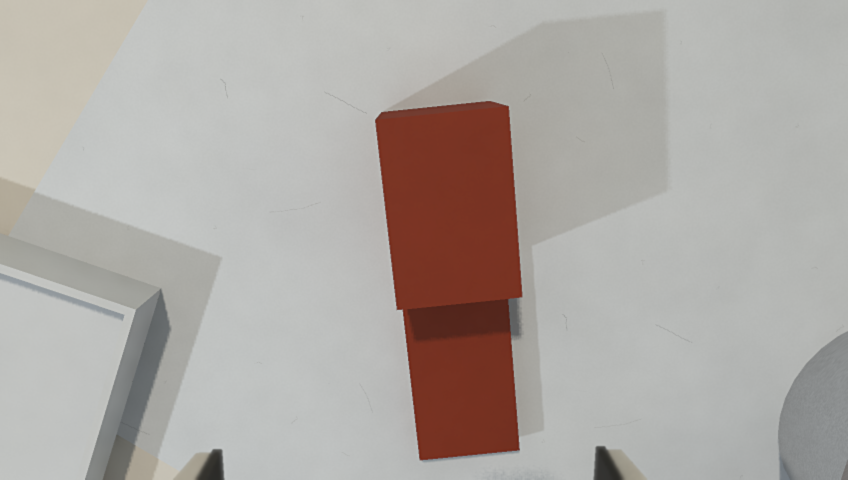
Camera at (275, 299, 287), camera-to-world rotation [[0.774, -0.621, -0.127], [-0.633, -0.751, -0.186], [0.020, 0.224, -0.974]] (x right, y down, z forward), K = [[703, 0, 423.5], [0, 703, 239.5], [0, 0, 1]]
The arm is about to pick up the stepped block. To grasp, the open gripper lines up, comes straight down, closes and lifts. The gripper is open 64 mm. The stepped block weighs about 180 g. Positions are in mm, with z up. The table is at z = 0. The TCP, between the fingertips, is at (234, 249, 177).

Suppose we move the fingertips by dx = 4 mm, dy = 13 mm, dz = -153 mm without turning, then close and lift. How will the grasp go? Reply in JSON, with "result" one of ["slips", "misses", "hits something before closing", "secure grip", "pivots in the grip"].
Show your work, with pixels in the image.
Open fingertips: (312, 221) and (481, 221)
Their height above the table: 25 mm
Way in: a finger hits the stepped block at (491, 228).
Answer: {"result": "hits something before closing"}

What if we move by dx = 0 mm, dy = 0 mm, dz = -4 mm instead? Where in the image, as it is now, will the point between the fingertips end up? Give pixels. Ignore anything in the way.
(410, 456)

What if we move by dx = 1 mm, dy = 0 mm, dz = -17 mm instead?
(413, 419)

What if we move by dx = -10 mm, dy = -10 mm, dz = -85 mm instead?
(406, 355)

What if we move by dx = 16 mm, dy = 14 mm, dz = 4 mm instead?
(433, 363)

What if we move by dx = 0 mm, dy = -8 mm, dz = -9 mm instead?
(436, 471)
